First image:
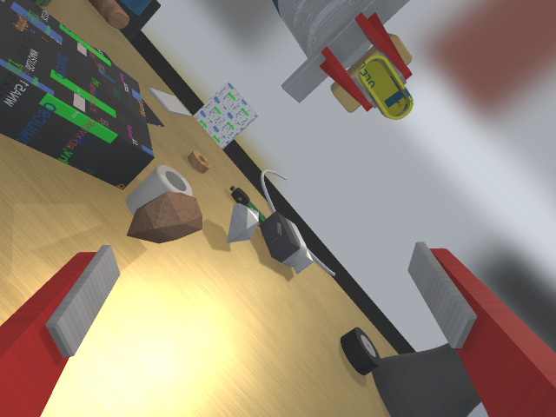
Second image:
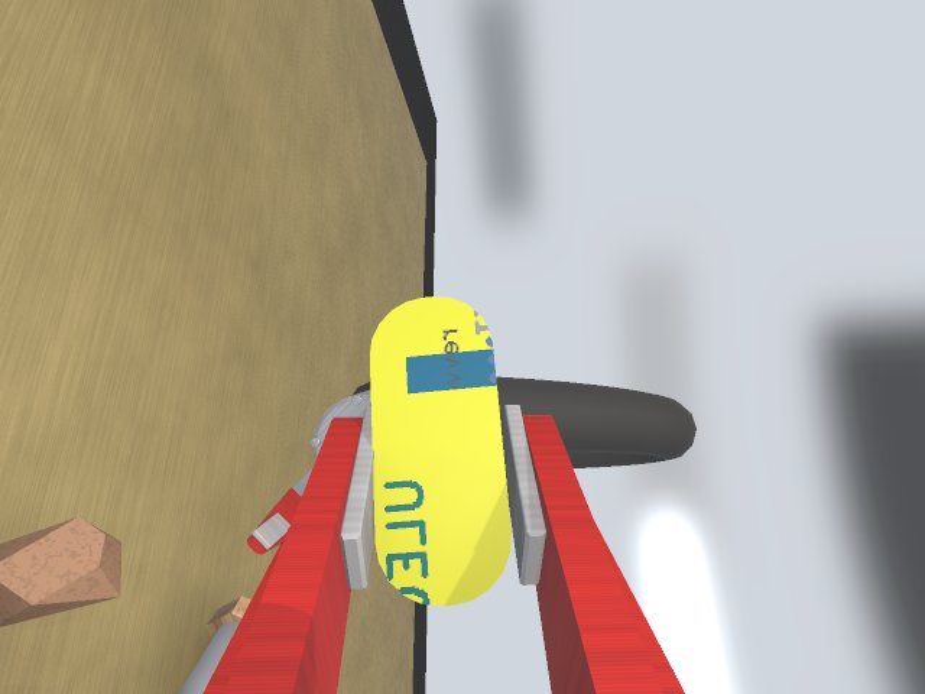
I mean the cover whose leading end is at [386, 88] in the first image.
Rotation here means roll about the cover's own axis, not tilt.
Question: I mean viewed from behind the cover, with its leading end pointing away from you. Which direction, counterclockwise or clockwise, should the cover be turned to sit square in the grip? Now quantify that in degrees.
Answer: Clockwise, 4°
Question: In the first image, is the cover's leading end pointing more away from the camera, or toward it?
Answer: Toward
